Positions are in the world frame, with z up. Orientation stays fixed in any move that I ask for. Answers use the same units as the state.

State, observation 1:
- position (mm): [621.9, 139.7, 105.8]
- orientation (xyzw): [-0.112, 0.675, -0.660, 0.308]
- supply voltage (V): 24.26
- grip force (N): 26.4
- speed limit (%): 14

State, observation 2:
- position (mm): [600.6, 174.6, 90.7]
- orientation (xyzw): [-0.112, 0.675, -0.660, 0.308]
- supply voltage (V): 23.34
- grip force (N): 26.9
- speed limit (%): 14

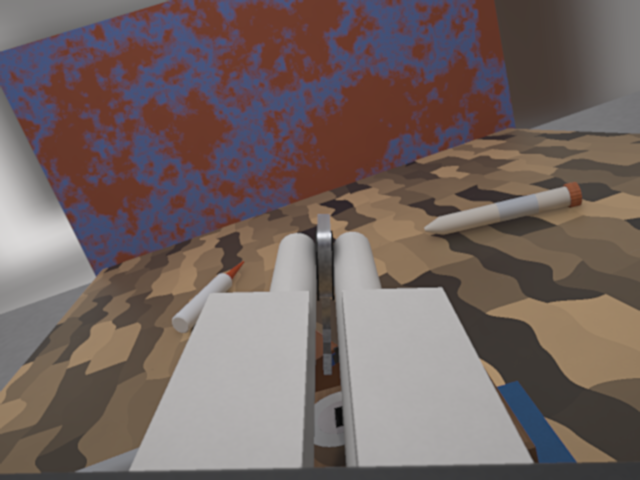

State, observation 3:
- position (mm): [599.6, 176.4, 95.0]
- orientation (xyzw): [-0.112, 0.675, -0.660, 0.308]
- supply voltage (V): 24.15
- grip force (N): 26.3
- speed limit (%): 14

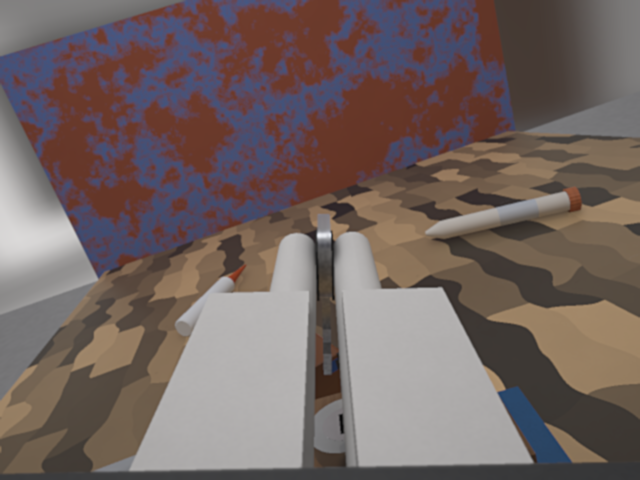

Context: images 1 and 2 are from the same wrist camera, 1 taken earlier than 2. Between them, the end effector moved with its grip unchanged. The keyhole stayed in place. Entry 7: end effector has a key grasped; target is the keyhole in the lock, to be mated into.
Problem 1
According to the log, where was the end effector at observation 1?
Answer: [621.9, 139.7, 105.8]

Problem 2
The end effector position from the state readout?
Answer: [599.6, 176.4, 95.0]

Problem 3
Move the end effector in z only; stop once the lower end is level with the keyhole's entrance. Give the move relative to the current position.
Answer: [0.0, 0.0, -11.4]
